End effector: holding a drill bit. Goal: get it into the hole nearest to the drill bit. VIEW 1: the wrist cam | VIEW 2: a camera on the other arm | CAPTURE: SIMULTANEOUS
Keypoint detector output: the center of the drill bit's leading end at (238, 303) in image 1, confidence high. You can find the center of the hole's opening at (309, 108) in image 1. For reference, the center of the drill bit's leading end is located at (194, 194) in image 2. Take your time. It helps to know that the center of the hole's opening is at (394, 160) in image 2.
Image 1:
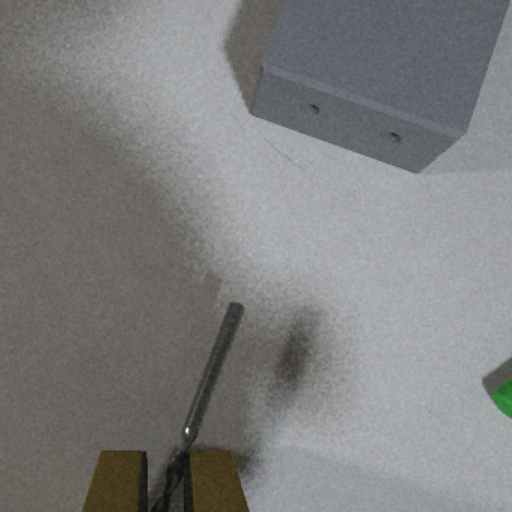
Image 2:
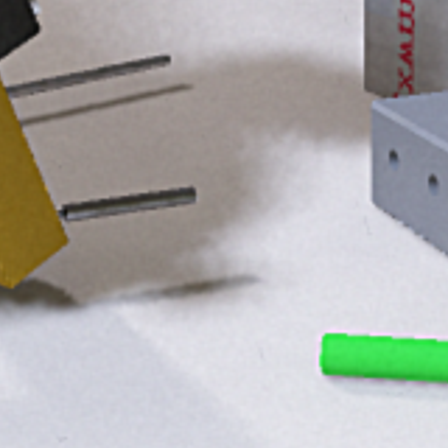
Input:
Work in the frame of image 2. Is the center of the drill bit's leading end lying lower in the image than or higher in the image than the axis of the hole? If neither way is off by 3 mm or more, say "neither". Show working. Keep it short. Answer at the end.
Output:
Leading end at (194, 194), hole at (394, 160)
Gap along the axis ≈ 39.1 mm
Pushed straight in, it lands at (394, 166)
Its miss has a component of 5.8 px down in the image
Scale that way ≈ 5.4 px/mm
Offset = 5.8 / 5.4 = 1.1 mm
Answer: neither
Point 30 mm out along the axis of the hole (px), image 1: (254, 255)
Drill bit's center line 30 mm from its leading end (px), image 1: (177, 465)
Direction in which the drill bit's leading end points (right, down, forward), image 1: [0.37, -0.92, 0.15]
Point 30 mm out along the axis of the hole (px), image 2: (242, 181)
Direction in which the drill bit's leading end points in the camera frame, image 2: [0.90, -0.14, 0.42]
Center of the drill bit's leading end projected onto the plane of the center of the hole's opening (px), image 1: (310, 111)
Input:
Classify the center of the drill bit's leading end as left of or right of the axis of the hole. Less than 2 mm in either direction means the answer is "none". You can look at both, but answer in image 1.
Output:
none
